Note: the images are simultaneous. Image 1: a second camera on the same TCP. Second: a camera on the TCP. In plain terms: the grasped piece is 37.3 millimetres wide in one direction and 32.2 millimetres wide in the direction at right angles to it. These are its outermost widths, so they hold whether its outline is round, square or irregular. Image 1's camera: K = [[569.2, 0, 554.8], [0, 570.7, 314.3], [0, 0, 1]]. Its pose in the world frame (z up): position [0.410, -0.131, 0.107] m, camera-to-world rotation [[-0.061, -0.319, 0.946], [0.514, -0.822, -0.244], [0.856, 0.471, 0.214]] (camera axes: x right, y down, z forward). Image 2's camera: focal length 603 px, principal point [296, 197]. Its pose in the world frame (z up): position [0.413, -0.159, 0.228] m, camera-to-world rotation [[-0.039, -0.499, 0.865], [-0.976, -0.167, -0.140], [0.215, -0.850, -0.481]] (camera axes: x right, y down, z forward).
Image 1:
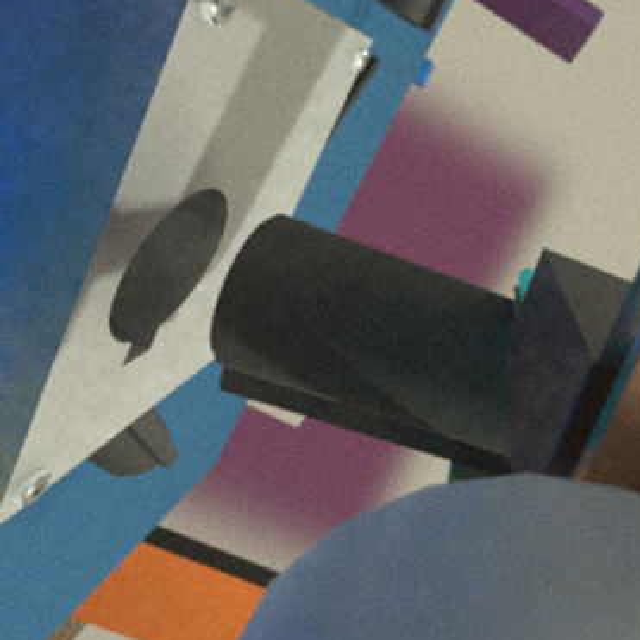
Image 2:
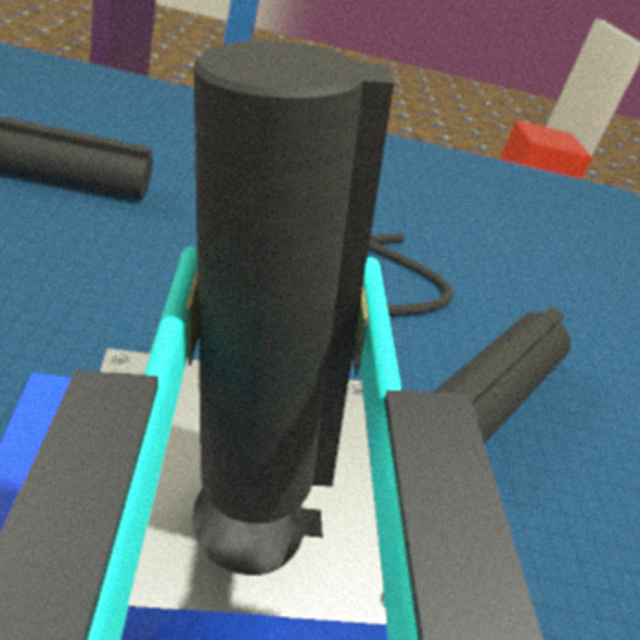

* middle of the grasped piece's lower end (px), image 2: [257, 472]
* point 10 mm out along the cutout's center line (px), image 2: [256, 495]
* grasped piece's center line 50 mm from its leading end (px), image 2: [264, 339]
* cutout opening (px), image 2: [249, 516]

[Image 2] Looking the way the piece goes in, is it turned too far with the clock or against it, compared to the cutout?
With it

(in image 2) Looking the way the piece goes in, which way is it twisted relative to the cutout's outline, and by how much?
Clockwise, 3.3°
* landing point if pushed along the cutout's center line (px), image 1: [191, 258]
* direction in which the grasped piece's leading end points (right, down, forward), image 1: [-0.92, -0.34, -0.18]
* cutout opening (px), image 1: [174, 265]
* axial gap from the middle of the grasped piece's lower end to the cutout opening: 11.9 mm

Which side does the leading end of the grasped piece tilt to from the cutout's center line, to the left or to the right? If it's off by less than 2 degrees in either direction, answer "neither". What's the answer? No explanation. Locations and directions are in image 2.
right
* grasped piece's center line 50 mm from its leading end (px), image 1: [486, 368]

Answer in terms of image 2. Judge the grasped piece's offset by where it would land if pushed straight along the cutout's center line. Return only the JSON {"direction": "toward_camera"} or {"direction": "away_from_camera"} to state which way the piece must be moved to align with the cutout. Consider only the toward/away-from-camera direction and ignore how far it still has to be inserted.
{"direction": "toward_camera"}

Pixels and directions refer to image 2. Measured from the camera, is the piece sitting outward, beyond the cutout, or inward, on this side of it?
Outward
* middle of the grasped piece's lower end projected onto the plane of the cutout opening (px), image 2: [250, 497]
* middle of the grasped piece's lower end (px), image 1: [250, 287]

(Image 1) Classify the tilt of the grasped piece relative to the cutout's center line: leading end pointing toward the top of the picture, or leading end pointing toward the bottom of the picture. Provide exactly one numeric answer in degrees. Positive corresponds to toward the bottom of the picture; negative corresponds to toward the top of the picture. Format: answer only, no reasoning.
7.9
